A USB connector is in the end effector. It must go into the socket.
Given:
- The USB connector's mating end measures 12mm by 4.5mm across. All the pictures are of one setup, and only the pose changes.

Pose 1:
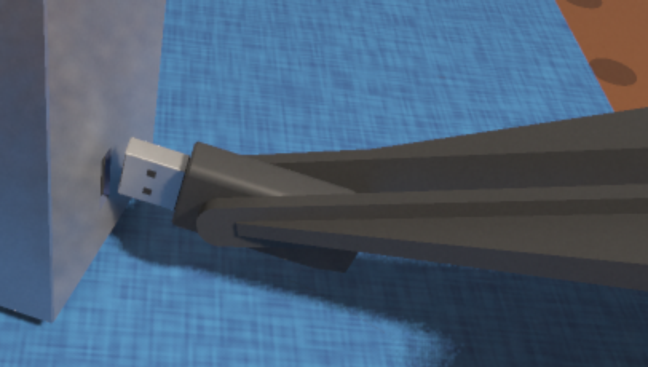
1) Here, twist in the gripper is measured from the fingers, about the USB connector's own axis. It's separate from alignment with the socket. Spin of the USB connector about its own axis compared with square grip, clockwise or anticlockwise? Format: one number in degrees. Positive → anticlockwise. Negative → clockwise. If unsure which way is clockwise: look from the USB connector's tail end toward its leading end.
10

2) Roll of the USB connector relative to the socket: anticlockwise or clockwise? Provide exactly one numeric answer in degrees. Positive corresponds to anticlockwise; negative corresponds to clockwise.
10

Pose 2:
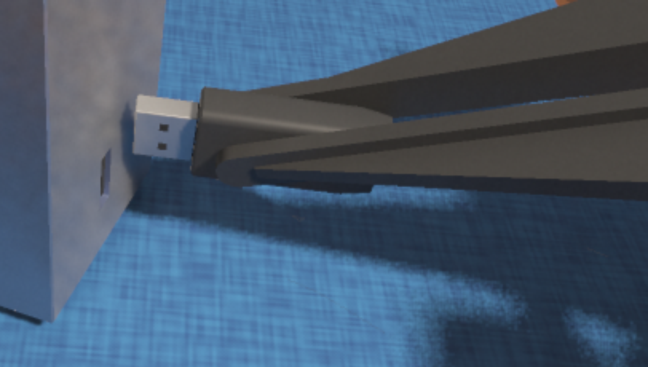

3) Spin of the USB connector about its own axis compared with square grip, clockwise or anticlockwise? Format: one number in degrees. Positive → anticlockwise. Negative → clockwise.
-5

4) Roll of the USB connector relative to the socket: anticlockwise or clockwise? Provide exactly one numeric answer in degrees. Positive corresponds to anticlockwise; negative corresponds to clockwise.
13

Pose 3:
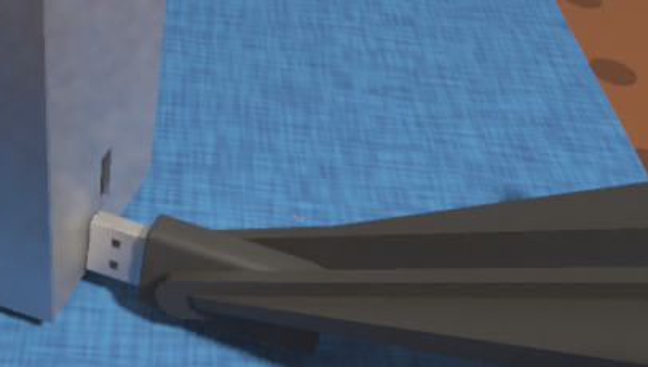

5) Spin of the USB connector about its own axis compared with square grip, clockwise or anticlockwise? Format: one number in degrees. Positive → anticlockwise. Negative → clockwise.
-7

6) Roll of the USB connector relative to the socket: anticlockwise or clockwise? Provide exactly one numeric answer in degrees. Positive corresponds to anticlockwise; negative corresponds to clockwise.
-7

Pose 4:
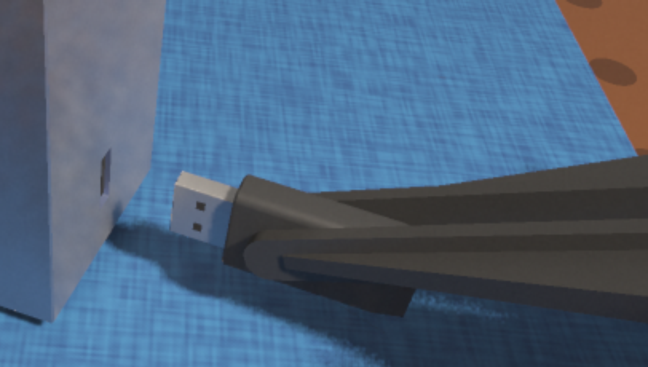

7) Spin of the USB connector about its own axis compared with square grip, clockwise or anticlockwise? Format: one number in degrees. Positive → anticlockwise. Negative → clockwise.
0

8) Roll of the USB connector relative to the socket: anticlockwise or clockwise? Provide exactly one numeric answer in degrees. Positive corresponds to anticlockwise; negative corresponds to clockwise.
0

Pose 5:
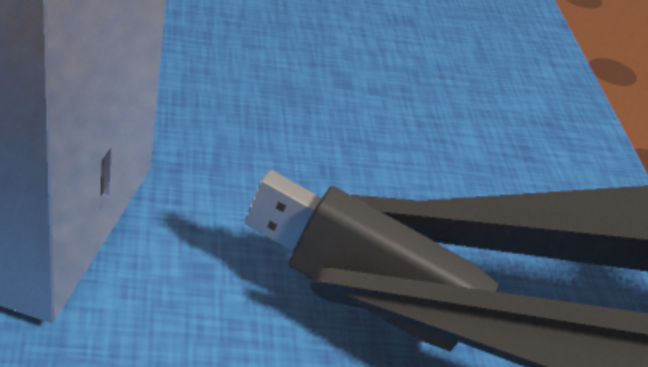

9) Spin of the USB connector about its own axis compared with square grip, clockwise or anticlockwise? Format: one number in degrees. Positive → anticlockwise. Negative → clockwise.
-26

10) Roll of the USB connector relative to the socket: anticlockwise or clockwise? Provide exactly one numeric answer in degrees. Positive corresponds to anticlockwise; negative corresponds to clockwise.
0

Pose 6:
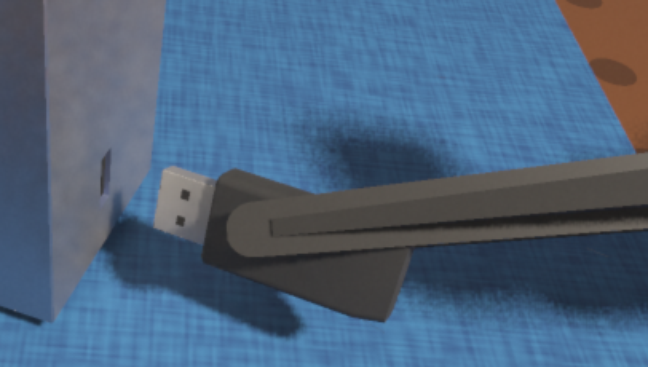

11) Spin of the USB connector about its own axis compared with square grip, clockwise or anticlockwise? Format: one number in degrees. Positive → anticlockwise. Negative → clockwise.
21

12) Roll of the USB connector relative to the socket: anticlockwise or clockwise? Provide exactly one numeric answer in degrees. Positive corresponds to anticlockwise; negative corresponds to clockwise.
-21

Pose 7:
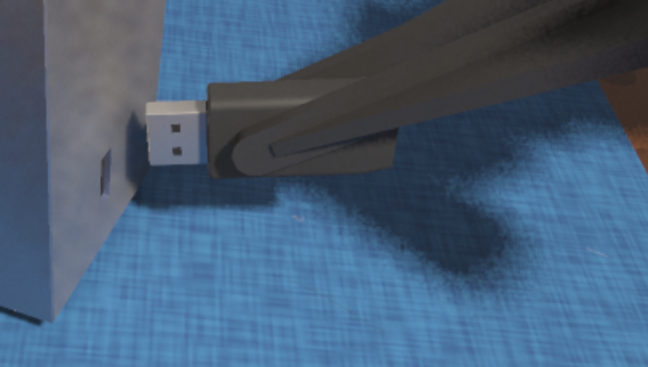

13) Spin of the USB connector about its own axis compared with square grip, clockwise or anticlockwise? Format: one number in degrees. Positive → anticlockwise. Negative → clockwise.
0

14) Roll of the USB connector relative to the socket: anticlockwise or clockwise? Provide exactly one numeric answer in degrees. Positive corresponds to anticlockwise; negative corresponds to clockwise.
0

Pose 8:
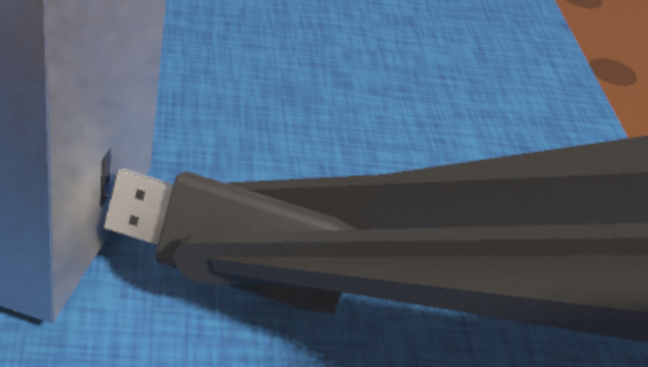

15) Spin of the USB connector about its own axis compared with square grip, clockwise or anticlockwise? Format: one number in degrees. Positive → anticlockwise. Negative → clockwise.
-29

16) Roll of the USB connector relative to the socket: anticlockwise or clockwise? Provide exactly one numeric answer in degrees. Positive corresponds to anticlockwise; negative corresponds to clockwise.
-30
